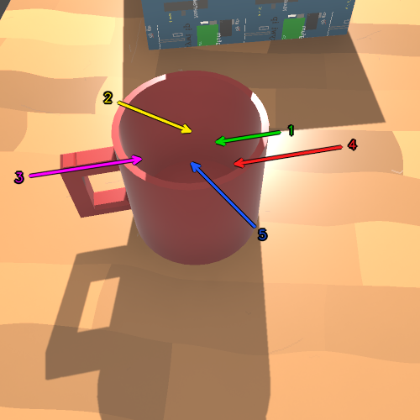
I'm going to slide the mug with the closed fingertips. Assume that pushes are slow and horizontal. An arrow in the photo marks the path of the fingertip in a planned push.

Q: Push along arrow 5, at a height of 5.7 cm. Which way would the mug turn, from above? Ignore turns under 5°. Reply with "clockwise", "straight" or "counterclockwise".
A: straight
